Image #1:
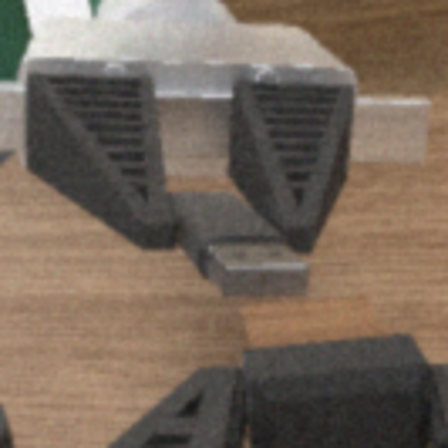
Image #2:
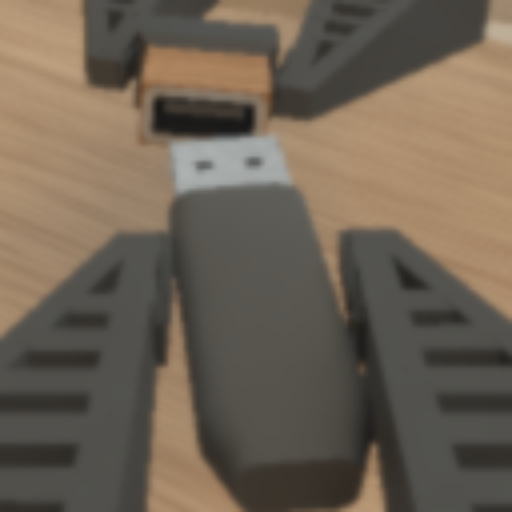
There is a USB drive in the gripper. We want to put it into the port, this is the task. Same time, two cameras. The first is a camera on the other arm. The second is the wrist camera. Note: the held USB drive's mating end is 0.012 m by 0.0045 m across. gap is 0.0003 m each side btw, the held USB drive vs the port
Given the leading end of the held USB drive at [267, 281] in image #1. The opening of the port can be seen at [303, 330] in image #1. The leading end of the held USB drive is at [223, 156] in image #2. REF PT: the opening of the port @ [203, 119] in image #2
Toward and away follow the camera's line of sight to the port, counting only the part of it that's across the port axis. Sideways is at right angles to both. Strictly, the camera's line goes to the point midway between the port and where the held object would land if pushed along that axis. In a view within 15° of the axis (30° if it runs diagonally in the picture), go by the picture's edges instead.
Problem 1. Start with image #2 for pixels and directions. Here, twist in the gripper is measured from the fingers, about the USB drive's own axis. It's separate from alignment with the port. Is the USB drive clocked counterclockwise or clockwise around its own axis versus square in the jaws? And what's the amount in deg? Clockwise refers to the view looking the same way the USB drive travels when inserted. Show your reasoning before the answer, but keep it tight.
Across its tip, its midline runs from [169, 160] to [277, 152]
Square in the fingers, that would run from [169, 160] to [277, 151]
So it's rolled about 0°
Answer: 0°
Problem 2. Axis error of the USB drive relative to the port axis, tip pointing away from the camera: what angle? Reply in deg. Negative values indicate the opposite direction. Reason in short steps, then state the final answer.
Tip at [223, 156]
30 mm back along its center line: [261, 323]
If it were straight, that would be at [221, 294]
The difference has a component of 28.2 px farther from the camera
At about 10.1 px/mm, that's 28.2 / 10.1 = 2.8 mm
Its tail end leans asin(2.8 / 30) = 5° that way, so its tip points closer to the camera
Answer: -5
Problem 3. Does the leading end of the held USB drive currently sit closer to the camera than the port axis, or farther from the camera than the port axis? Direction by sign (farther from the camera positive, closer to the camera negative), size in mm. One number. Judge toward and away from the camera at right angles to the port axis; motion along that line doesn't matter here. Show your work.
Image #2: tip at [223, 156], port at [203, 119]
Image #1: tip at [267, 281], port at [303, 330]
Let g be the gap along the axis, d the offset away from image #2's camera, and s the offset to the right in image #2
s ≈ 2.5 mm
In image #2 it looks 3.9 mm out along the axis: 0.38 g + 0.93 d - 0.02 s = 3.9
In image #1 it looks 7.9 mm out along the axis: 0.45 g - 0.83 d + 0.33 s = 7.9
Solving: g = 13.4 mm, d = -1.2 mm
Answer: -1.2
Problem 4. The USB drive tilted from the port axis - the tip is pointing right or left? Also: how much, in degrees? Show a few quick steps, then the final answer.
Tip at [223, 156]
30 mm back along its center line: [261, 323]
If it were straight, that would be at [221, 294]
The difference has a component of 41.8 px right
At about 11.3 px/mm, that's 41.8 / 11.3 = 3.7 mm
Its tail end leans asin(3.7 / 30) = 7° that way, so its tip points left
Answer: Left, 7°
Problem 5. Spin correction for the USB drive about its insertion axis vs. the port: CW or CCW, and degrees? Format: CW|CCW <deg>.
CW 7
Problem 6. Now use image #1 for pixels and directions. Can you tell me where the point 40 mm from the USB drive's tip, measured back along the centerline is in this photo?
[205, 217]
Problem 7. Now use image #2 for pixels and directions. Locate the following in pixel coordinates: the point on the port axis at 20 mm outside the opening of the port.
[199, 190]
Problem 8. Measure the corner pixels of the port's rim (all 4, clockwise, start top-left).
[152, 94], [257, 103], [253, 143], [150, 134]
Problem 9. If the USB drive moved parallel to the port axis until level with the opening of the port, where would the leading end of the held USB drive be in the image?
[224, 110]
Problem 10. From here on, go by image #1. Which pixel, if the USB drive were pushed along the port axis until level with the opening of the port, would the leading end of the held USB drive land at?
[283, 322]
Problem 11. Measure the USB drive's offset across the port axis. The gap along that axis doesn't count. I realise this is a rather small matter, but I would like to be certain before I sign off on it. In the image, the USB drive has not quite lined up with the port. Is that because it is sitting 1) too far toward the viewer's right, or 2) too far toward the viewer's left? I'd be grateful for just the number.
2
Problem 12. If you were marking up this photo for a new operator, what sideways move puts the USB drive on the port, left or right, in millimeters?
Right, 1.9 mm
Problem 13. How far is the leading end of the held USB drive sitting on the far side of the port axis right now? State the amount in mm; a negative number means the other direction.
-2.0
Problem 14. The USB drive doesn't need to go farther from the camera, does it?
Yes, it does.
